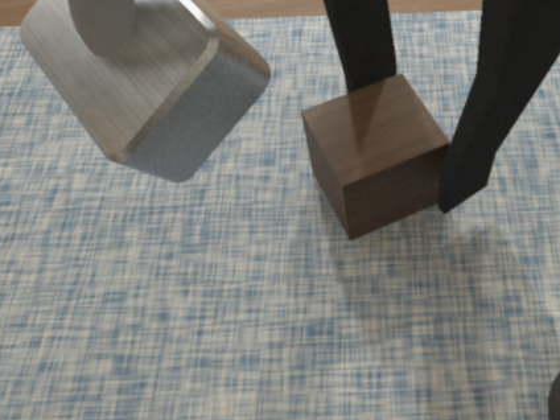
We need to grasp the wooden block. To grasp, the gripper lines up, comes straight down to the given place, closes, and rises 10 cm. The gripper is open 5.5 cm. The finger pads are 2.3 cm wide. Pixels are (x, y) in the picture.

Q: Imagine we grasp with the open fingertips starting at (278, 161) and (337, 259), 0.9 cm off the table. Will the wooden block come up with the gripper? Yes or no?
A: No
